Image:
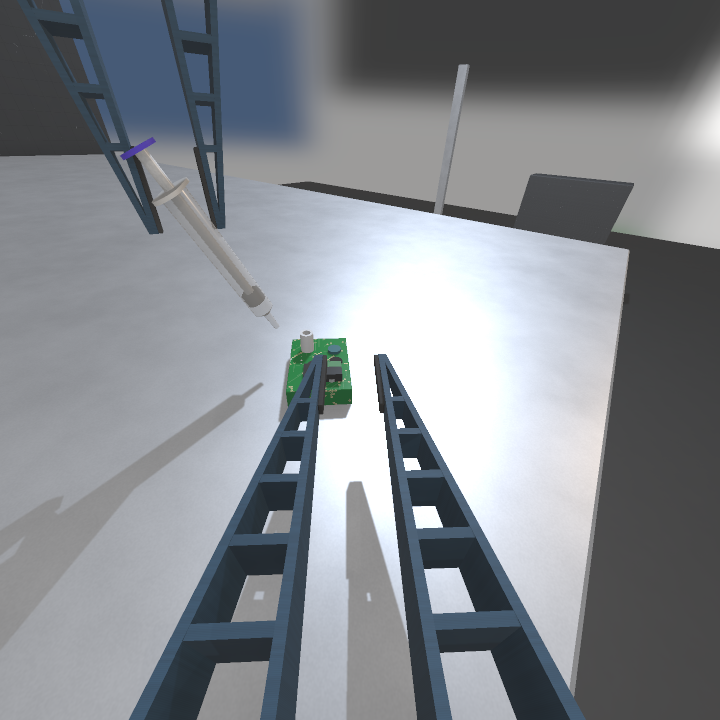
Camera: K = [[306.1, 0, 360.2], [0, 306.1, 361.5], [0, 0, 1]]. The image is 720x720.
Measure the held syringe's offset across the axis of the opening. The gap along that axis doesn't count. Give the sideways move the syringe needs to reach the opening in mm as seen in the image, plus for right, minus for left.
+16 mm
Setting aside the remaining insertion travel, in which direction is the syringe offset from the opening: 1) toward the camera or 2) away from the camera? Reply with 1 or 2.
2
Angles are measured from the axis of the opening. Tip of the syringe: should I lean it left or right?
Left.
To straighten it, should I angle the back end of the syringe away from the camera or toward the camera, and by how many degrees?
Away from the camera, 6 degrees
